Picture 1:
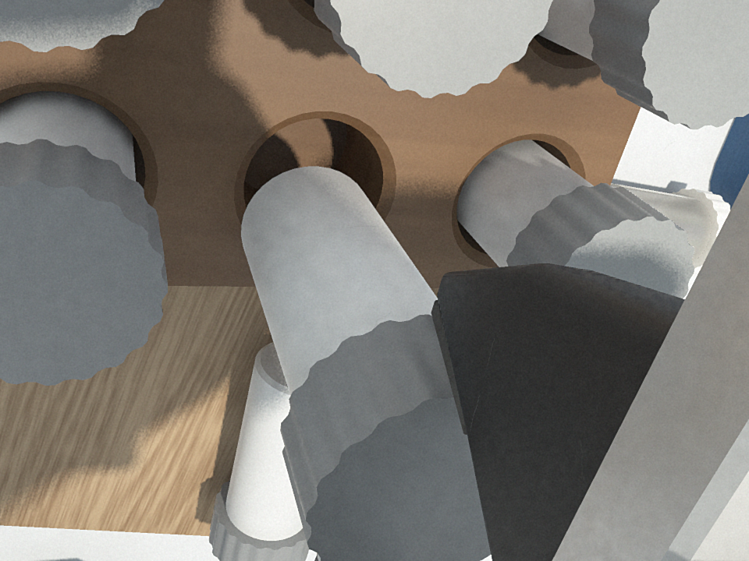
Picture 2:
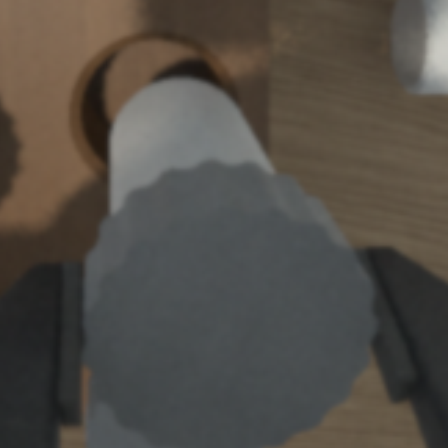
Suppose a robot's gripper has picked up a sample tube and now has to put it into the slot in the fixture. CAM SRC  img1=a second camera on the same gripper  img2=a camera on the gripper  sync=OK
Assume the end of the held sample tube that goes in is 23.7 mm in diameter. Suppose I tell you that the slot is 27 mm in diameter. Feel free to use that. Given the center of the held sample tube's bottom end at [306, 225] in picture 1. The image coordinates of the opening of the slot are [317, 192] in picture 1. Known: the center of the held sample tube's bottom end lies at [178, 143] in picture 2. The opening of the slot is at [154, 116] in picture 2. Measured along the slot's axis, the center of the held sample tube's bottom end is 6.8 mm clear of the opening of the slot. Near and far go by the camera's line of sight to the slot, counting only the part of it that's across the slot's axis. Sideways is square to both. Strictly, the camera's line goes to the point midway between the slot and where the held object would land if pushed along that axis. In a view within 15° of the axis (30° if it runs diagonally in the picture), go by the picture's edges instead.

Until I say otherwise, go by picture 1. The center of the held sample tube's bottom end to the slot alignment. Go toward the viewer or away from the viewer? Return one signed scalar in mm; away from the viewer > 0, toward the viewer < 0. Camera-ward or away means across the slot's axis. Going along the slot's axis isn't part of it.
-1
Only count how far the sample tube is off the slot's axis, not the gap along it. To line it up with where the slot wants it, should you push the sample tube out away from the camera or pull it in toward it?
Pull in
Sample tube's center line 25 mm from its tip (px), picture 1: [344, 301]
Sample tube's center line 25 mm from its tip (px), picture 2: [193, 198]
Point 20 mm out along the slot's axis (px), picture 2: [161, 151]
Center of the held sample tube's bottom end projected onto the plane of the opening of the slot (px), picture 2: [175, 132]
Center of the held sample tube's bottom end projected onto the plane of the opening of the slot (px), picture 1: [298, 209]
